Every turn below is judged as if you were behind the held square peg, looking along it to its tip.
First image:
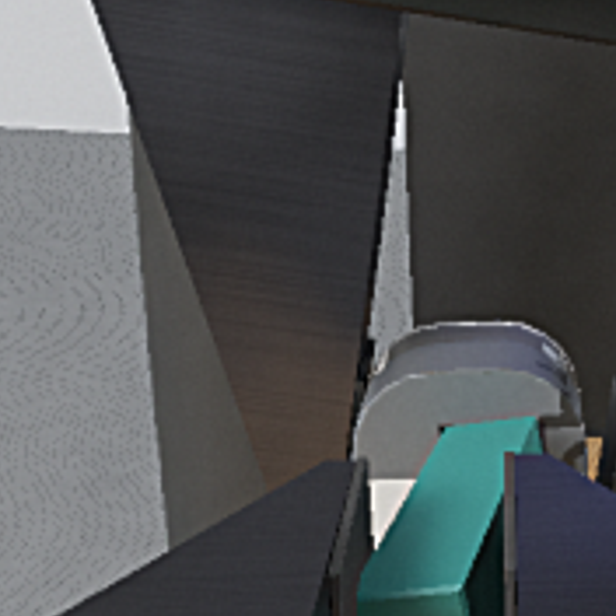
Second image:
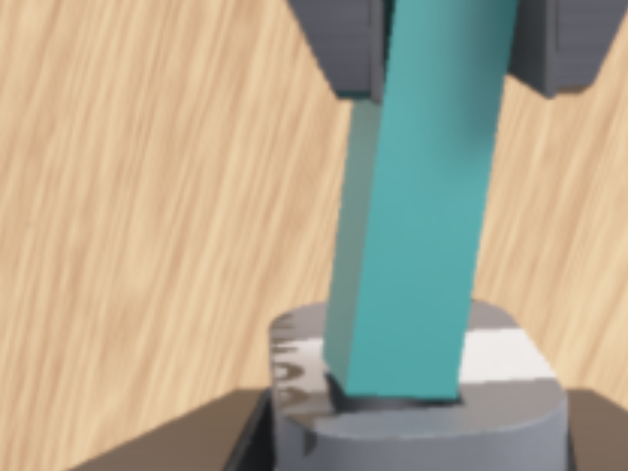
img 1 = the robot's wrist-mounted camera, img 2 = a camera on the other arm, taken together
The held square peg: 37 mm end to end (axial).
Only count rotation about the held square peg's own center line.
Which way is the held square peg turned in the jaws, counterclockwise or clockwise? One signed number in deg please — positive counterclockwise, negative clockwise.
8

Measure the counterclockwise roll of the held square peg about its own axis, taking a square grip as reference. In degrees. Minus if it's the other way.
8
